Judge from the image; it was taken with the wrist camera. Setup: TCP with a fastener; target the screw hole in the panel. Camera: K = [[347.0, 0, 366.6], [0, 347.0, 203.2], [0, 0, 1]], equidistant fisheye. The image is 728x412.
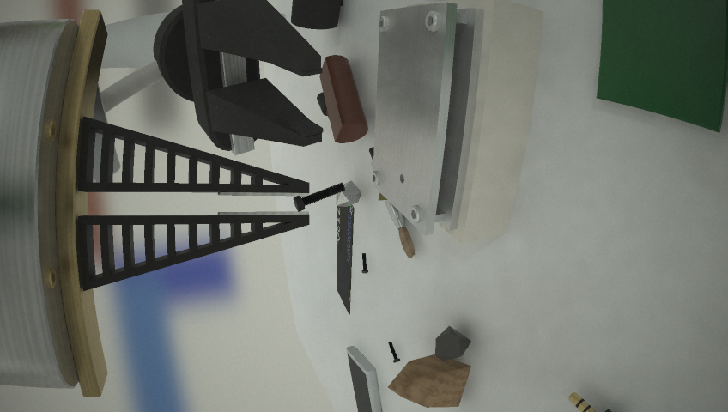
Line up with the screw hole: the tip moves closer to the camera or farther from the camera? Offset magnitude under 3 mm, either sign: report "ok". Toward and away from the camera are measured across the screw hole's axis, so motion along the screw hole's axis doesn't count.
Farther
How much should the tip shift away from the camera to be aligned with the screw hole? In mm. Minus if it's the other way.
4
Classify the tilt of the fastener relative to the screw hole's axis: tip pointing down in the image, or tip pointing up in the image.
Up
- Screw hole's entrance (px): [402, 178]
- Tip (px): [343, 186]
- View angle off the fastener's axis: 72.8°
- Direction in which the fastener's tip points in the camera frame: [0.87, -0.36, 0.34]
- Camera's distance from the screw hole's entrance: 12.4 cm
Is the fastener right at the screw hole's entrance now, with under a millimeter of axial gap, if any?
No
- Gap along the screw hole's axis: 23 mm
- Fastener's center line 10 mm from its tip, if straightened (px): [312, 190]
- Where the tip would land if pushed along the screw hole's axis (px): [407, 178]
